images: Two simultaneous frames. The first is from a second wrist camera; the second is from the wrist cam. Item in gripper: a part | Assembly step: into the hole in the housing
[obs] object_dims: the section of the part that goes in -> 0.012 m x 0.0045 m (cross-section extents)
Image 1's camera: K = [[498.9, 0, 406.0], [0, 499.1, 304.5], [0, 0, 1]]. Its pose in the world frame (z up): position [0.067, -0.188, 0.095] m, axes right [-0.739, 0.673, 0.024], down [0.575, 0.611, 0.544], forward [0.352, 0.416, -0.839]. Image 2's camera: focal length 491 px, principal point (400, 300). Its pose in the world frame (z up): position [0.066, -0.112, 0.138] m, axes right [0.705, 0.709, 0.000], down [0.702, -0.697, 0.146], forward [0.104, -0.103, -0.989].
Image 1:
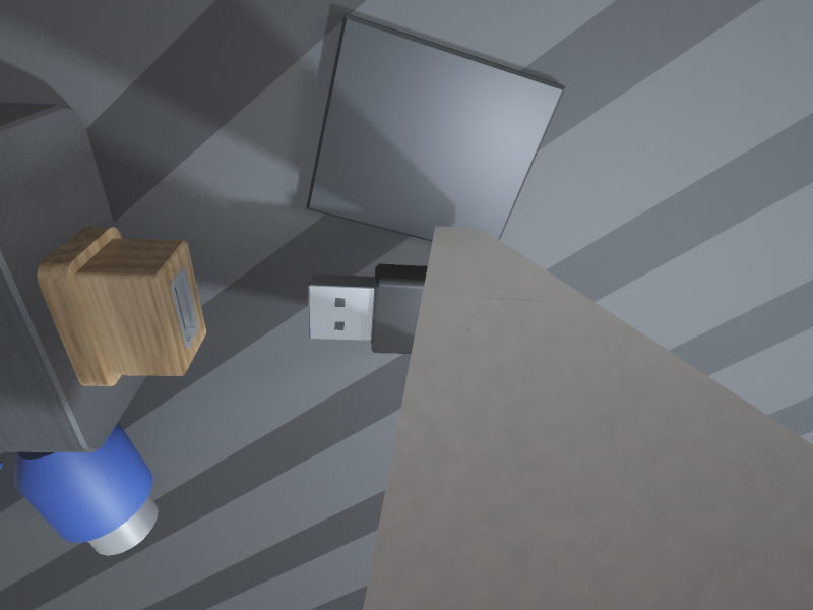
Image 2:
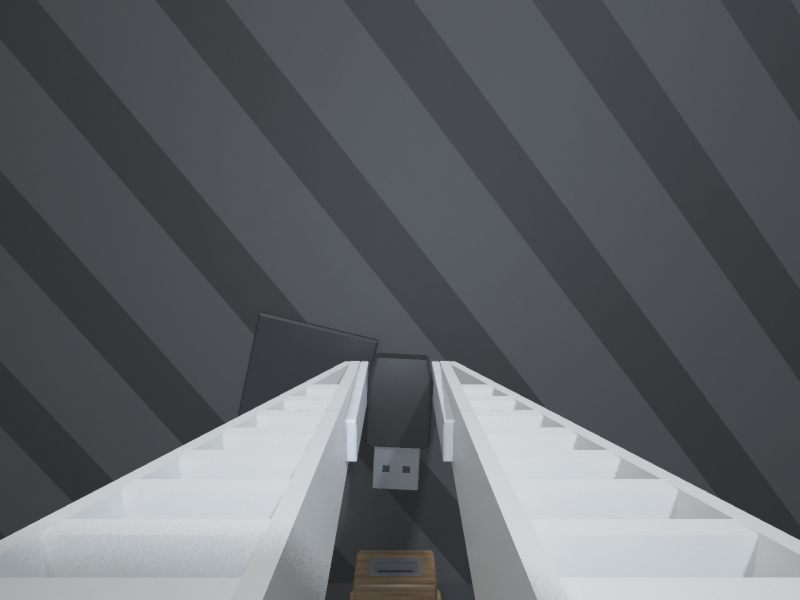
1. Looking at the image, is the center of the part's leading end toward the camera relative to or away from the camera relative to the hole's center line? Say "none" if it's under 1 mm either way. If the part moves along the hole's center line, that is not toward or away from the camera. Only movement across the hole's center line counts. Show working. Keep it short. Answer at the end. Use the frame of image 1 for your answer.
Image 1: tip at (309, 306), hole at (185, 308)
Image 2: tip at (395, 485), hole at (395, 566)
Let g be the gap along the axis, d the offset away from image 1's camera, and s the offset downward in image 1
s ≈ -0.9 mm
In image 1 it looks 21.4 mm out along the axis: 0.93 g + 0.36 d = 21.4
In image 2 it looks 0.0 mm across the axis (right is positive): 0.56 d + 0.83 s = 0.0
Solving: g = 22.5 mm, d = 1.3 mm
Answer: away
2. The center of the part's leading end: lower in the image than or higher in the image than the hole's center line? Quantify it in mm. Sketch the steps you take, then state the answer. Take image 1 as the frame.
Tip at (309, 306), hole at (185, 308)
Gap along the axis ≈ 22.5 mm
Pushed straight in, it lands at (188, 303)
Its miss has a component of 4.7 px up in the image
Scale that way ≈ 5.4 px/mm
Offset = 4.7 / 5.4 = 0.9 mm
Answer: higher, 0.9 mm
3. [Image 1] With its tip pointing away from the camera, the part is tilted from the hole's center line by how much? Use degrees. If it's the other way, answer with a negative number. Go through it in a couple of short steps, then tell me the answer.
If it were straight, the part would be seen about 82° from end-on
It's seen about 85° from end-on
Its tail end leans 85 - 82 = 3° away from the camera, so its tip points toward the camera
Answer: -3
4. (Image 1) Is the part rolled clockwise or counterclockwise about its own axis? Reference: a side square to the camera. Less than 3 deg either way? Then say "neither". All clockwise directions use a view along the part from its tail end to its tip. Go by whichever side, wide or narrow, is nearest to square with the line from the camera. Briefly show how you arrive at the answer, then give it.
Across its tip, its midline runs from (309, 279) to (310, 332)
Square to the camera, that would run from (310, 274) to (308, 338)
So it's rolled about 33° counterclockwise
Answer: counterclockwise
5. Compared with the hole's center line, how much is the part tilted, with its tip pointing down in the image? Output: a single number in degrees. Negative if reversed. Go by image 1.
-1
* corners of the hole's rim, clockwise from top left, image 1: (183, 273), (196, 328), (187, 342), (173, 286)
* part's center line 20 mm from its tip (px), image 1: (414, 310)
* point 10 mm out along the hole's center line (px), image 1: (240, 309)
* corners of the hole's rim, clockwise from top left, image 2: (373, 560), (417, 560), (418, 572), (372, 572)
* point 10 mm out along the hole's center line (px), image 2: (395, 532)
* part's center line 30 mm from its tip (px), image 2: (400, 375)
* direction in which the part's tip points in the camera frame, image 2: [-0.05, 0.99, 0.10]
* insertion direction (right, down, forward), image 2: [0.00, 0.99, 0.15]
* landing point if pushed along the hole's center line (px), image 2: (395, 562)
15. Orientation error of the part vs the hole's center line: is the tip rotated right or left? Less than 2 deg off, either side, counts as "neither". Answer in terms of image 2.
left
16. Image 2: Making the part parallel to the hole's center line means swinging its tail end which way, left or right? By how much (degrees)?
left, 3 deg
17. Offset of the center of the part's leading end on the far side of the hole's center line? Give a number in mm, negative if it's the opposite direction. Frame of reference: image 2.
+1.6
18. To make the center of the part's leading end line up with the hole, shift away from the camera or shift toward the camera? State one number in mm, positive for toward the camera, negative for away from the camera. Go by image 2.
+1.6
